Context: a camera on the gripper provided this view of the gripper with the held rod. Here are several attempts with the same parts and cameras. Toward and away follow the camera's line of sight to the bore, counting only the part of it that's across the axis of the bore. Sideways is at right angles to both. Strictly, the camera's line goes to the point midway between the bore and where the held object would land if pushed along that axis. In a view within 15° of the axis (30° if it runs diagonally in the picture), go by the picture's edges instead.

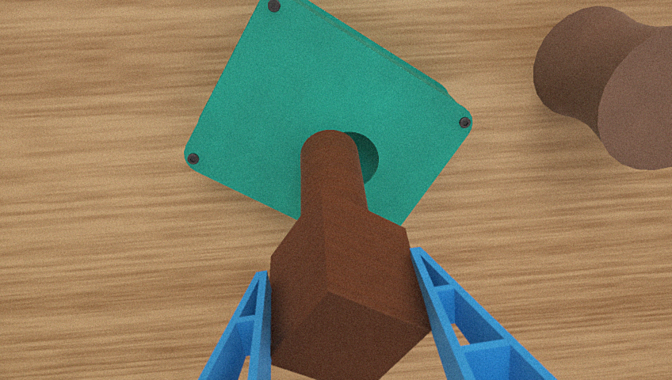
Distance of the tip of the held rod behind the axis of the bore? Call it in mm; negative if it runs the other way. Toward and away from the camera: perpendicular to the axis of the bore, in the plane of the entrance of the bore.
-6.1
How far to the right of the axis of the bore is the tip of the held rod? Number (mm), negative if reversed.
-7.6
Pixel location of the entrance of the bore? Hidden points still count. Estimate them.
(347, 161)

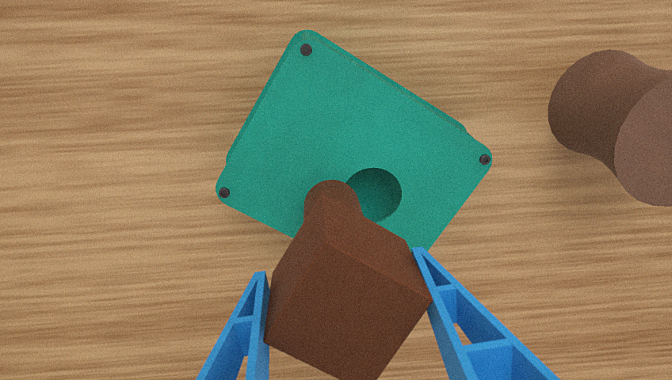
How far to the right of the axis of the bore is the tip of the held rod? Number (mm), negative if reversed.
-20.0
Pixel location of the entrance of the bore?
(371, 196)

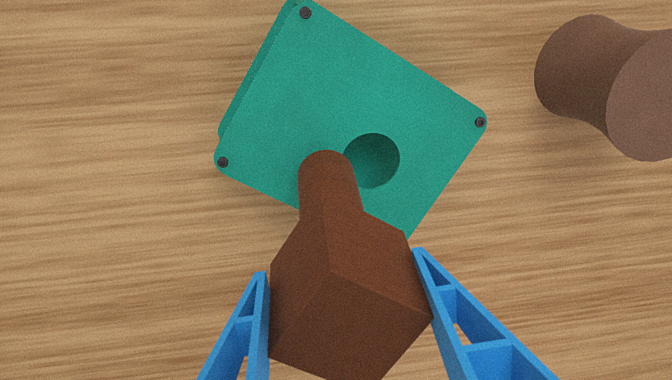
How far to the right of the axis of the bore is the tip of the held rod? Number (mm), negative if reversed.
-22.2
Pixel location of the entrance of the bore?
(370, 161)

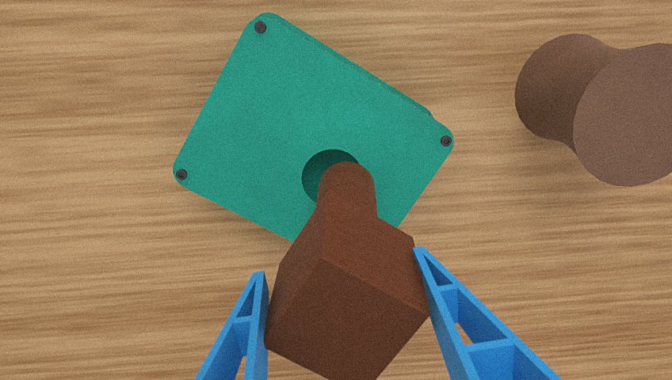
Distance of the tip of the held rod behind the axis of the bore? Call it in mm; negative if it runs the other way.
4.5
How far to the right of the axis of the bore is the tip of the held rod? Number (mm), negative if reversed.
5.8
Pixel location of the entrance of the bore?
(332, 178)

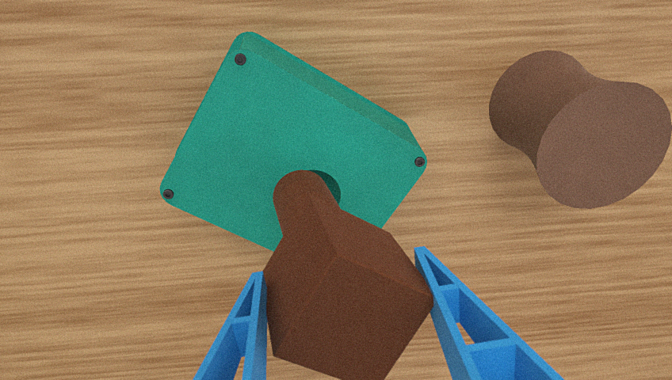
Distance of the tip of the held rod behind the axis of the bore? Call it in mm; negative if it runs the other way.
-8.1
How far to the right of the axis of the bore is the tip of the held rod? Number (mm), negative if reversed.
-5.5
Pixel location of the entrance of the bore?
(311, 196)

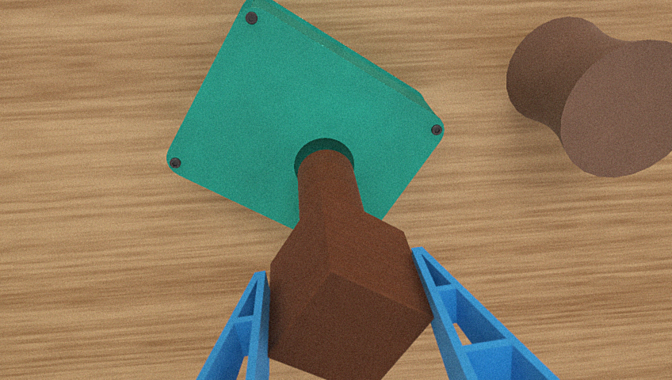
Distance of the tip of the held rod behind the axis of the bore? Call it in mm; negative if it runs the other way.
0.0
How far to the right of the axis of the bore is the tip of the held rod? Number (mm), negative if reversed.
0.0
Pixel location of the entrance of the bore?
(324, 166)

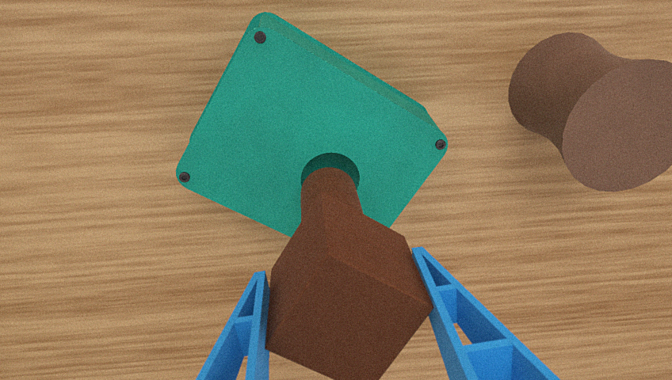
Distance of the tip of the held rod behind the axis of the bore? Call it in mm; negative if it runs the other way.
0.8
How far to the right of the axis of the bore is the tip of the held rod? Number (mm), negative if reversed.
-1.9
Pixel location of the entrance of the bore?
(330, 179)

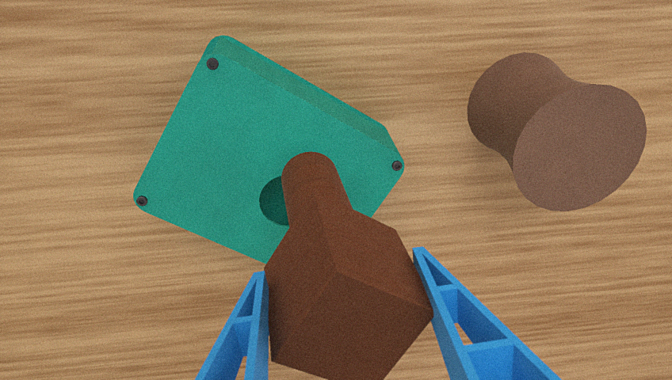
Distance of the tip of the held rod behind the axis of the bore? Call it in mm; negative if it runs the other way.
-17.3
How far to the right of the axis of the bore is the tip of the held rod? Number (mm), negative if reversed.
11.0
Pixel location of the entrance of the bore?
(288, 201)
